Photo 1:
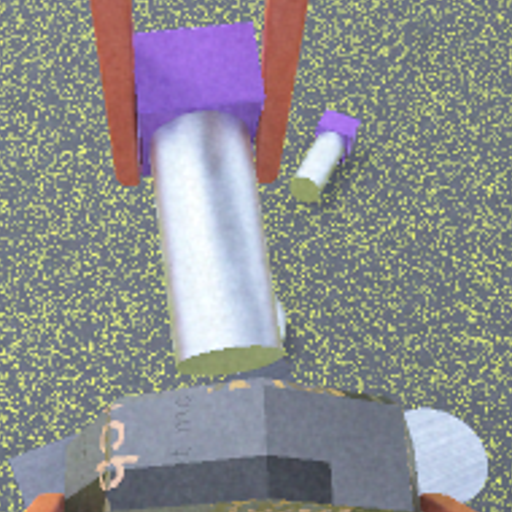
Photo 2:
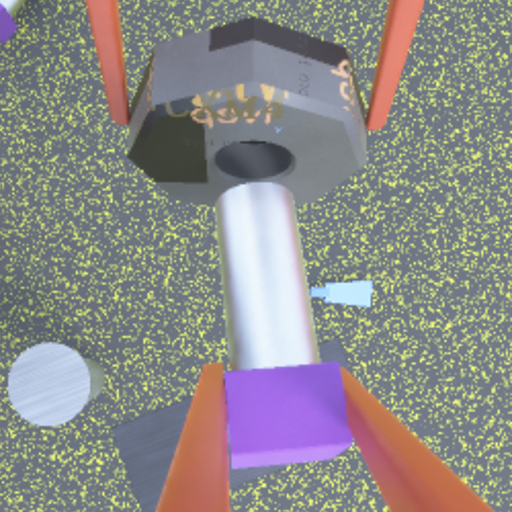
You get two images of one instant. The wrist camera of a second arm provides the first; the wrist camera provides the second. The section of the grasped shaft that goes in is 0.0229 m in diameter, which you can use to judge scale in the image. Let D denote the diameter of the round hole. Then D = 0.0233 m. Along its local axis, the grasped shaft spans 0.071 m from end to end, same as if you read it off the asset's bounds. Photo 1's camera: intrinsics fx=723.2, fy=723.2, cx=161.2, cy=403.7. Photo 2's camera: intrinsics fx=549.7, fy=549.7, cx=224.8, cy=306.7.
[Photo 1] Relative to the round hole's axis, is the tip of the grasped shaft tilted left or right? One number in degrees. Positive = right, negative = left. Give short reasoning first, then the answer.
Tip at (229, 361)
50 mm back along its center line: (199, 147)
If it were straight, that would be at (222, 163)
The difference has a component of 22.3 px left
At about 4.38 px/mm, that's 22.3 / 4.38 = 5.1 mm
Its back end leans asin(5.1 / 50) = 6° that way, so its tip points right
Final answer: 6
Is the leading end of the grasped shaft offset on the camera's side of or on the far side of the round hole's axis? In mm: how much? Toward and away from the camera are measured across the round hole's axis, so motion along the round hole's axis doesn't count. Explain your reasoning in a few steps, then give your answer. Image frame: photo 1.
Photo 1: tip at (229, 361), round hole at (231, 433)
Photo 2: tip at (254, 205), round hole at (252, 164)
Let g be the gap along the axis, d the offset away from photo 1's camera, and s the offset to the right in photo 1
s ≈ 0.0 mm
In photo 1 it looks 15.2 mm out along the axis: 0.96 g - 0.28 d = 15.2
In photo 2 it looks 11.4 mm out along the axis: 0.87 g + 0.49 d - 0.07 s = 11.4
Solving: g = 14.9 mm, d = -3.2 mm
Final answer: Camera's side, 3.2 mm
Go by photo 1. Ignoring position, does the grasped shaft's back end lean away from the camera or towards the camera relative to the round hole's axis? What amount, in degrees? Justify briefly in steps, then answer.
Tip at (229, 361)
50 mm back along its center line: (199, 147)
If it were straight, that would be at (222, 163)
The difference has a component of 19.7 px towards the camera
At about 2.82 px/mm, that's 19.7 / 2.82 = 7.0 mm
Its back end leans asin(7.0 / 50) = 8° that way, so its tip points away from the camera
Final answer: Towards, 8°
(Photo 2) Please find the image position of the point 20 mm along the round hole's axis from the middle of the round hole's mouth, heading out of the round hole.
(252, 226)
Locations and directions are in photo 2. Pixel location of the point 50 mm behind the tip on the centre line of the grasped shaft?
(276, 374)
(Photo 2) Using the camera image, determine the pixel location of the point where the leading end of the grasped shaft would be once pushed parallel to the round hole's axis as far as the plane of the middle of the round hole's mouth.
(254, 158)
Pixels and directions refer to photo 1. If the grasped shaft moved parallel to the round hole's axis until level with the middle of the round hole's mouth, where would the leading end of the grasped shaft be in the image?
(231, 429)
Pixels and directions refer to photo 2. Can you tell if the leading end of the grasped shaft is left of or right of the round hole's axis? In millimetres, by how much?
Right, 0.5 mm
